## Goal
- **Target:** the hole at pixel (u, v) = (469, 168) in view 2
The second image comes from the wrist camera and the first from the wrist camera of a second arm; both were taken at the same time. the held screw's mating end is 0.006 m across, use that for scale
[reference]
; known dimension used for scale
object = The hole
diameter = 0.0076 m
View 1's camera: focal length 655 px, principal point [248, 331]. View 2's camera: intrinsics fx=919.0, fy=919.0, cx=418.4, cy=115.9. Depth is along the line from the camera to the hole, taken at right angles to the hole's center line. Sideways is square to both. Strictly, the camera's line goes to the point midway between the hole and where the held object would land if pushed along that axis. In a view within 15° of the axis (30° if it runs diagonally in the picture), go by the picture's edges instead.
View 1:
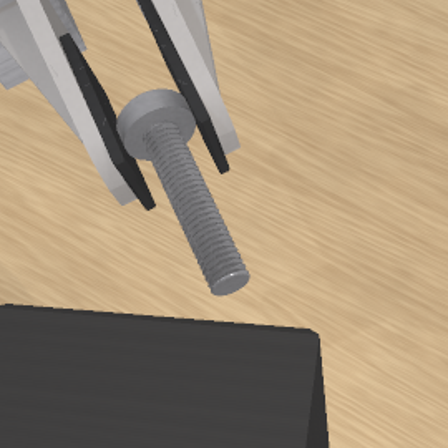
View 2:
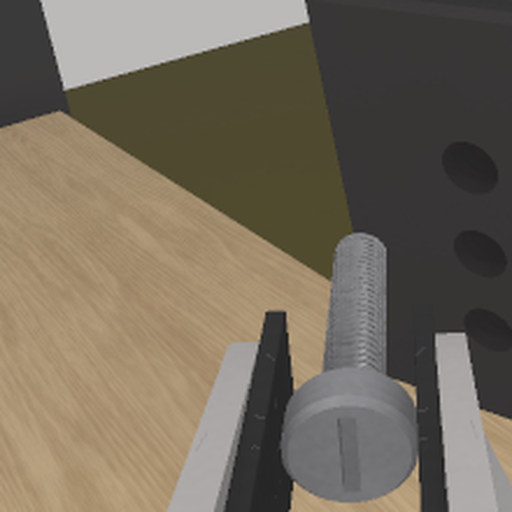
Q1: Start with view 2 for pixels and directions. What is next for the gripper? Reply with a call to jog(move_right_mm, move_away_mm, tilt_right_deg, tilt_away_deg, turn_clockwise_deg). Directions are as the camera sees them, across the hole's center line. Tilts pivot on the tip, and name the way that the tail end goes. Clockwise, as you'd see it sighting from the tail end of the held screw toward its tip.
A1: jog(3.3, -5.5, -19, 27, 0)
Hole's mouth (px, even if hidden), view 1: [160, 385]
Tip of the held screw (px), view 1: [231, 285]
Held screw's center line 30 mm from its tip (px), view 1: [153, 119]
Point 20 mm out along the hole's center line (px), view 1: [191, 250]
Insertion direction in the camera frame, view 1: [-0.15, 0.90, -0.41]
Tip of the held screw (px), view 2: [360, 254]
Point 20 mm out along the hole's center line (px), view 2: [385, 272]
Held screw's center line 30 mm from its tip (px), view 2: [350, 447]
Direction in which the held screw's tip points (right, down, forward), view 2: [-0.03, -0.39, 0.92]
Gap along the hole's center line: 16.2 mm
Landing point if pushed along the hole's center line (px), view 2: [429, 174]
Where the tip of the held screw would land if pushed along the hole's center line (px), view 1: [210, 396]

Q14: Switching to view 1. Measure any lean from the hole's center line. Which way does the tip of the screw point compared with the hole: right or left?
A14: Right

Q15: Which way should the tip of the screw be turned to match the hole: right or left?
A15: Left

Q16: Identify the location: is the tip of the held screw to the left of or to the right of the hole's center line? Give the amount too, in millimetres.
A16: Right, 6.4 mm
